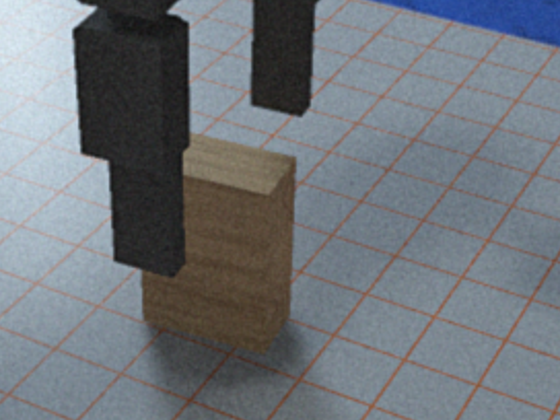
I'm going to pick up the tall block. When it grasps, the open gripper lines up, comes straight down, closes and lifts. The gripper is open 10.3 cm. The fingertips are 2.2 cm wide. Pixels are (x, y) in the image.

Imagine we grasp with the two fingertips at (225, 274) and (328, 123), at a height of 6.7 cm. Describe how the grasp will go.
It's held firmly, and lifts cleanly.
